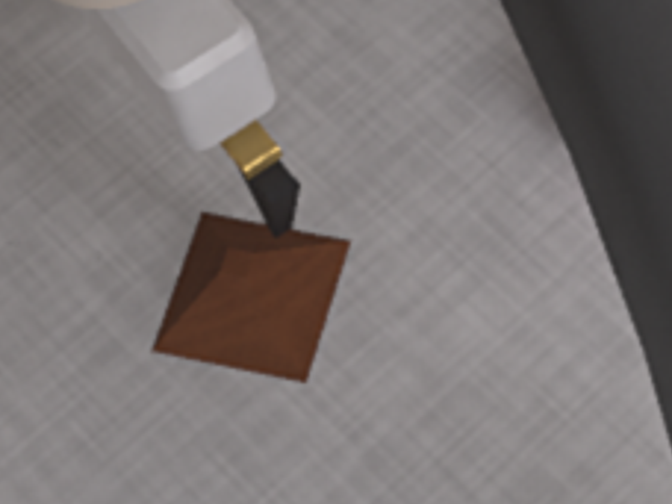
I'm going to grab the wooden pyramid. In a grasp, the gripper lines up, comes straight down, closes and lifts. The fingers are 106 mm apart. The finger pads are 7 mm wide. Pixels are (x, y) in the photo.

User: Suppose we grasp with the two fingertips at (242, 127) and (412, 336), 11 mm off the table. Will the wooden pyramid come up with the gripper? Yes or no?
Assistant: No
